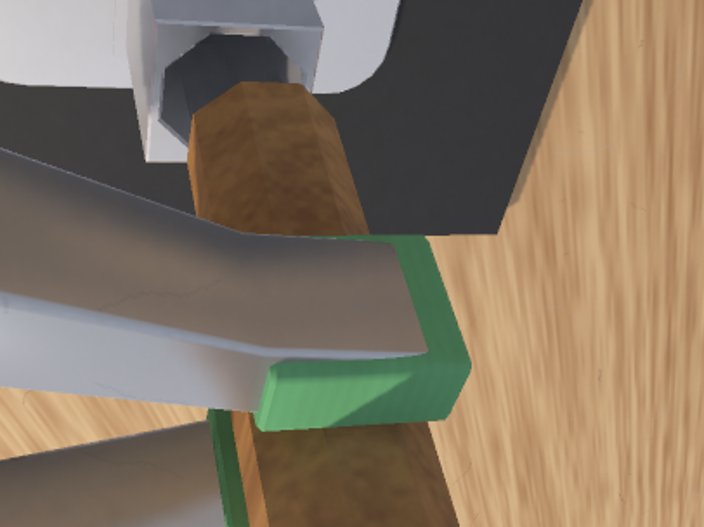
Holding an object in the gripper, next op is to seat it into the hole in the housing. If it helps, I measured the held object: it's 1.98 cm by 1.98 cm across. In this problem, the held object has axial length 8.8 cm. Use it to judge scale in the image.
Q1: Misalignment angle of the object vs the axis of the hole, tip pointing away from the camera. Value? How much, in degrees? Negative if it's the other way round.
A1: -5
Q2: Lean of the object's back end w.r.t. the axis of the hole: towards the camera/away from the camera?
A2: away
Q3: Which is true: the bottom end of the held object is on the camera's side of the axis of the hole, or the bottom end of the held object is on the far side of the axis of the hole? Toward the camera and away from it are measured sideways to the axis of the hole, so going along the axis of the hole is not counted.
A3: far side
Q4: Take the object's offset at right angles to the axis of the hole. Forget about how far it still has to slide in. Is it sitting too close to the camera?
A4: No
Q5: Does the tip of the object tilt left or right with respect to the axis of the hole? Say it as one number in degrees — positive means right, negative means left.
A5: 2
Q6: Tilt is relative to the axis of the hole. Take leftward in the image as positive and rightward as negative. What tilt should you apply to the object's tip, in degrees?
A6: 2°
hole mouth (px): (232, 98)
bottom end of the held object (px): (260, 139)
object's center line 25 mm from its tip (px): (292, 271)
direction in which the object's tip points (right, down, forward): [-0.21, -0.77, 0.61]
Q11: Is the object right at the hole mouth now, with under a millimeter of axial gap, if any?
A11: no
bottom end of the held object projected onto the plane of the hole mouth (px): (248, 97)
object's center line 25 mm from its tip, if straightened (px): (296, 258)
